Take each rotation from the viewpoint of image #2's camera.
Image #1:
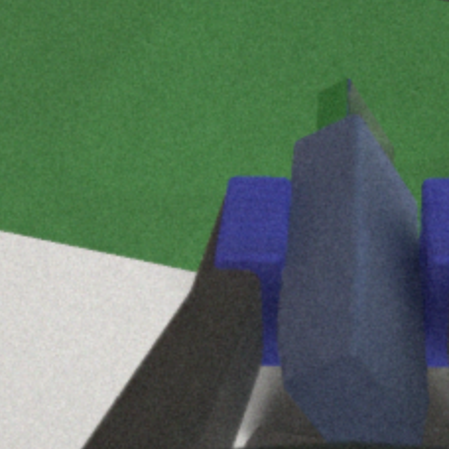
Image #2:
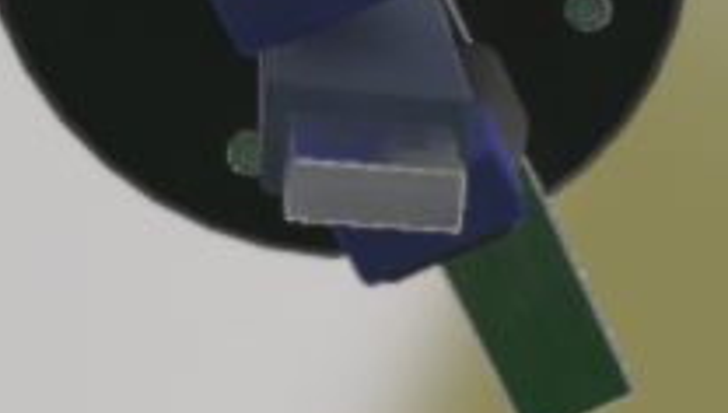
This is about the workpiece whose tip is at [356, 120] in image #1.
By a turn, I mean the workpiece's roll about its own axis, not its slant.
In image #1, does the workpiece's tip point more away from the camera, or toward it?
away

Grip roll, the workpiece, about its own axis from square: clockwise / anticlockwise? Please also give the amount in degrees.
clockwise, 30°

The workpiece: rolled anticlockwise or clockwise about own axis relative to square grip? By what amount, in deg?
clockwise, 30°
